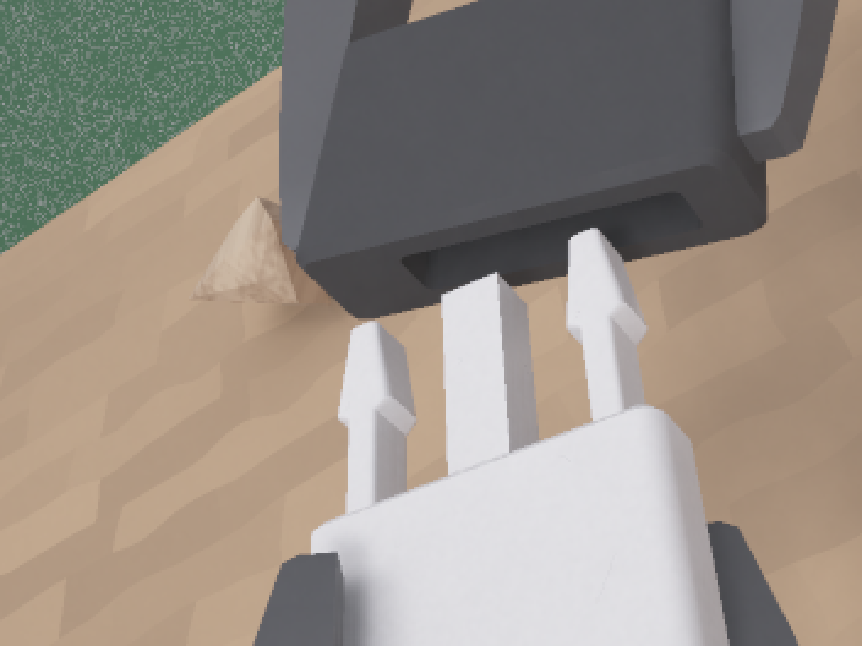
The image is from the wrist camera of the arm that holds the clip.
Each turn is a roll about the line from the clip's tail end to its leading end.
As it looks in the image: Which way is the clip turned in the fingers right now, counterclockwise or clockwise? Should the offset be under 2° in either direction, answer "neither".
Counterclockwise

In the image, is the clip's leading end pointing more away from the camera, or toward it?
Away

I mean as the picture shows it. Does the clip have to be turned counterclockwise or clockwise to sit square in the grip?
Clockwise

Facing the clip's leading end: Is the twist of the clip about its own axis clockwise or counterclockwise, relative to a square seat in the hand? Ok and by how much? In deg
Clockwise, 28°

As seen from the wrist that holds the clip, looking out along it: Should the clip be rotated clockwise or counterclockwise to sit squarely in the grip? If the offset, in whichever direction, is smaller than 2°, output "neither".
Clockwise
